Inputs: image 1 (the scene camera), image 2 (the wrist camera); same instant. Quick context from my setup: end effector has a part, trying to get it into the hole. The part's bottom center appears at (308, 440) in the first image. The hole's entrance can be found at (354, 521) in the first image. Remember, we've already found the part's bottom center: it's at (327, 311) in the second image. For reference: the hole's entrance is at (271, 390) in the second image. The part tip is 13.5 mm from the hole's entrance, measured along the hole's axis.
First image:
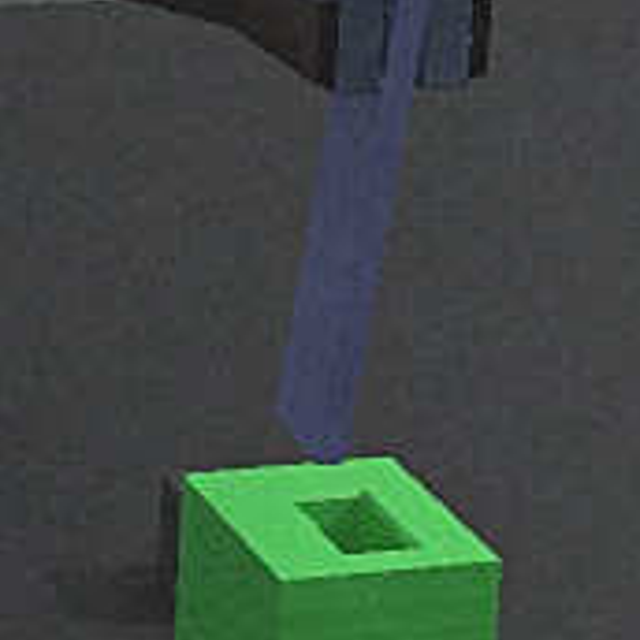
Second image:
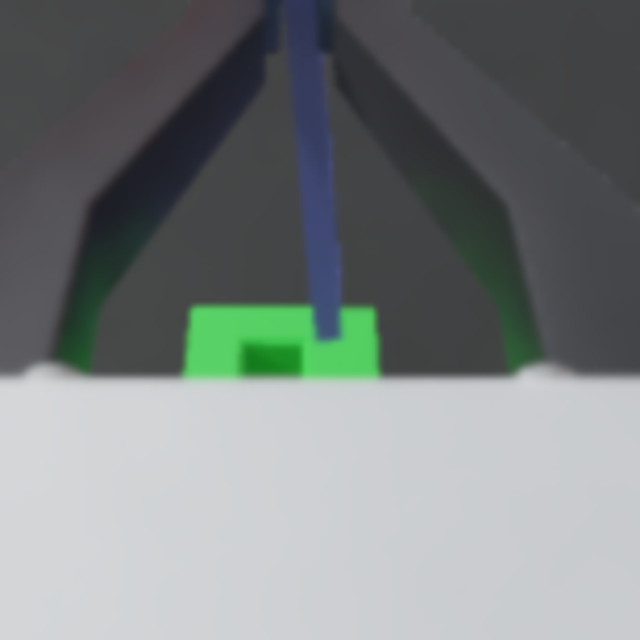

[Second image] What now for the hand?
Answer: Swing the part's tail end 4.3° right and 7.0° closer to the camera, pivoting on its bottom. Move the part 8.8 mm left and 3.8 mm closer to the camera. Then guide it straight in.
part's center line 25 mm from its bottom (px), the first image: (340, 267)
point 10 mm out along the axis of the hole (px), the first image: (358, 450)
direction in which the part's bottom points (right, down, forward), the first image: [-0.14, 0.95, 0.27]
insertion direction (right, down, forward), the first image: [-0.04, 0.98, 0.18]
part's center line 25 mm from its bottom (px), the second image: (316, 176)
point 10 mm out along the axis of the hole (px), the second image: (271, 347)
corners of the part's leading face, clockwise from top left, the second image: (316, 283), (337, 282), (339, 341), (317, 342)
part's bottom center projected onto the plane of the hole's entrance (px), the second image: (327, 370)
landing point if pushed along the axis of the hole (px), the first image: (303, 537)
